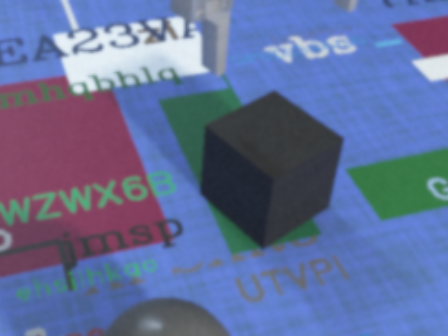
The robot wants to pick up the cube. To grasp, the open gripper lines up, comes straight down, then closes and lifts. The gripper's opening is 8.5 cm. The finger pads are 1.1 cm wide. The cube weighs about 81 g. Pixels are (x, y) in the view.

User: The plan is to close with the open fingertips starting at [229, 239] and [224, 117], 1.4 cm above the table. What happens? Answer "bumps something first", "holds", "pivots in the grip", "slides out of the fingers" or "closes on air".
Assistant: slides out of the fingers
